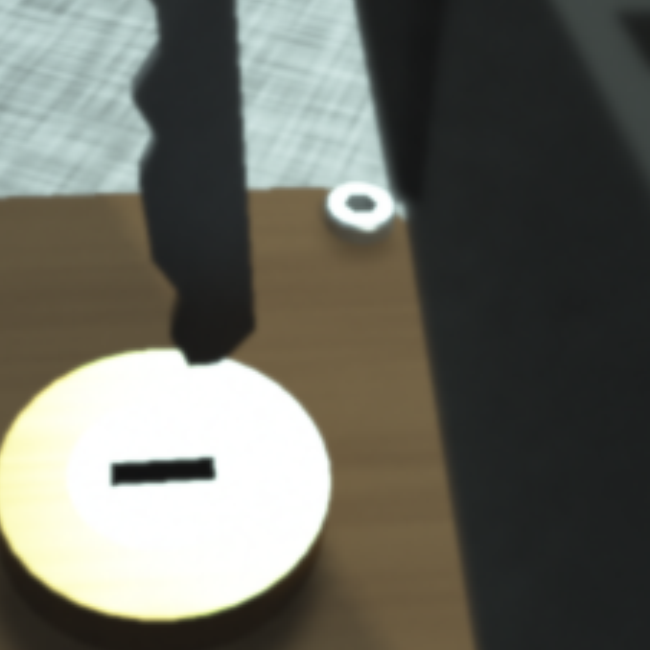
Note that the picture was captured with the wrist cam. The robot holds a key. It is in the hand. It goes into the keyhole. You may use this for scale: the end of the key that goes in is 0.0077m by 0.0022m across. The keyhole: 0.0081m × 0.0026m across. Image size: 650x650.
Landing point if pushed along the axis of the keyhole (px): (197, 482)
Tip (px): (203, 357)
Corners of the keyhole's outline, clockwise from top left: (107, 460), (216, 454), (219, 482), (108, 489)
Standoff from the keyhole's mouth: 11.9 mm

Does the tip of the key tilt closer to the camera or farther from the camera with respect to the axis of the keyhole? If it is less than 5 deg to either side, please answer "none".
none

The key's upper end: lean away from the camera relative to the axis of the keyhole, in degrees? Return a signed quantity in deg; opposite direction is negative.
2

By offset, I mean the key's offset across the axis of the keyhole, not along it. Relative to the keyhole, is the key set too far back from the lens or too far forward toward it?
Too far forward toward the lens, 0.9 mm.
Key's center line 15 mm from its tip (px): (189, 178)

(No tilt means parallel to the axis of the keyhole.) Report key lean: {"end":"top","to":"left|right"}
{"end":"top","to":"left"}

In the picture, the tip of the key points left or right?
right

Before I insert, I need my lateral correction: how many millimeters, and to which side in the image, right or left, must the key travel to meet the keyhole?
2.5 mm, left
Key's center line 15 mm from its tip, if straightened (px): (211, 182)
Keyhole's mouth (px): (163, 471)
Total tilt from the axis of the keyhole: 6 deg
